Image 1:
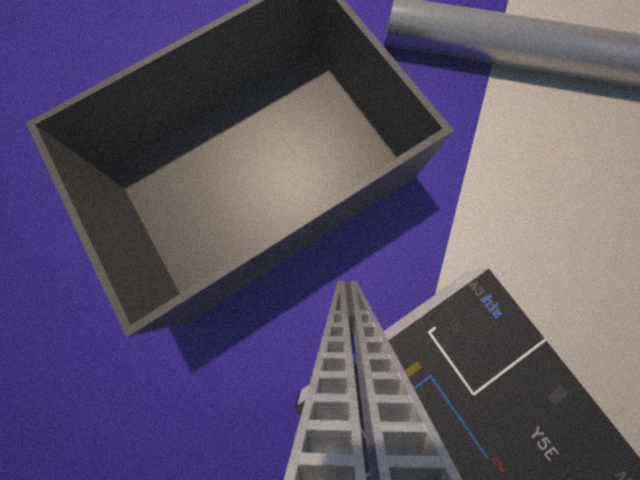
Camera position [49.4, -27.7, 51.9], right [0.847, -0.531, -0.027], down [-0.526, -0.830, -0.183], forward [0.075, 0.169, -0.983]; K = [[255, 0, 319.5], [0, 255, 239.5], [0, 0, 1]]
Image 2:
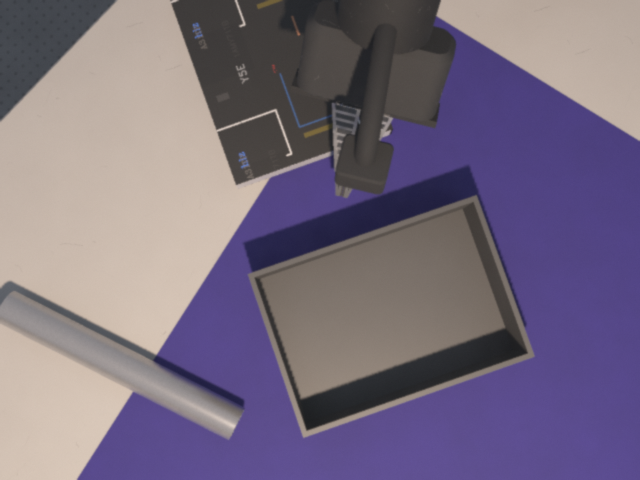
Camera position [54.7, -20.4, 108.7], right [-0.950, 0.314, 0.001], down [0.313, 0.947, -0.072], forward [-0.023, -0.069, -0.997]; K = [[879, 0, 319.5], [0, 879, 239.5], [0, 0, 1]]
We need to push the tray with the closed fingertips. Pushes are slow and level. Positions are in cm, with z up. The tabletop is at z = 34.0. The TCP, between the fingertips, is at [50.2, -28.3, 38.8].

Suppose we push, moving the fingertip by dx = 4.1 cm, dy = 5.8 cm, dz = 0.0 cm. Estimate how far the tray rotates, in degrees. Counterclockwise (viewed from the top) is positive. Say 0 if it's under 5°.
14
